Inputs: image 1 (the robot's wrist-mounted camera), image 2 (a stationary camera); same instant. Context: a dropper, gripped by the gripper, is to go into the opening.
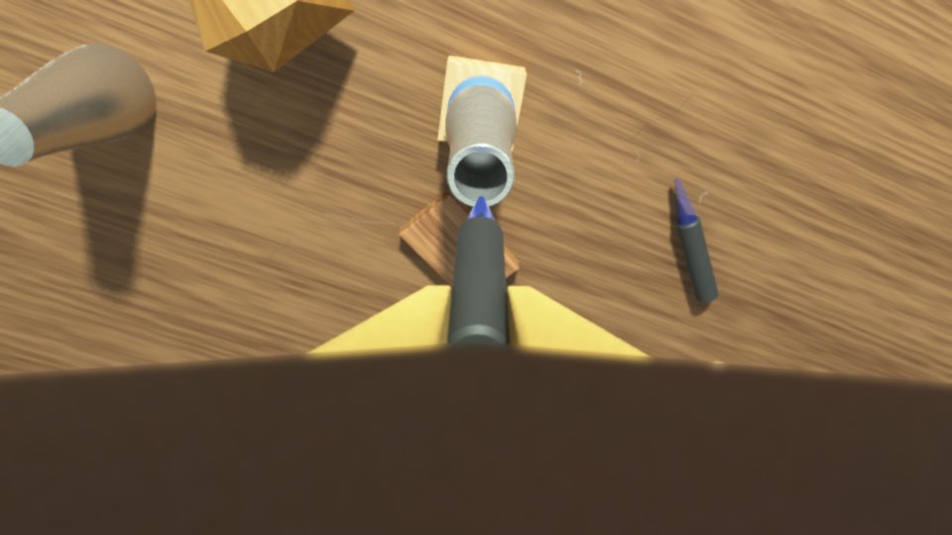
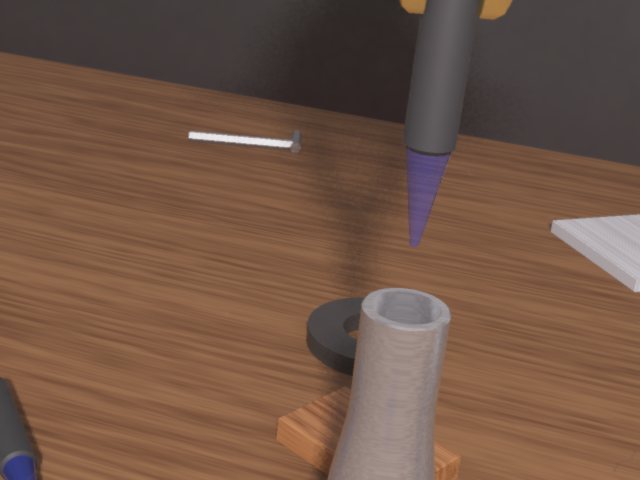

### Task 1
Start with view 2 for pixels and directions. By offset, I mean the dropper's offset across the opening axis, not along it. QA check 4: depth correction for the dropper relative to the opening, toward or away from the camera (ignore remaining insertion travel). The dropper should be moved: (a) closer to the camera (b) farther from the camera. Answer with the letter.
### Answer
a
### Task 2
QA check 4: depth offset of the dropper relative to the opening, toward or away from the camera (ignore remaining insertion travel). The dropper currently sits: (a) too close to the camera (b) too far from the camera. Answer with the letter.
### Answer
b
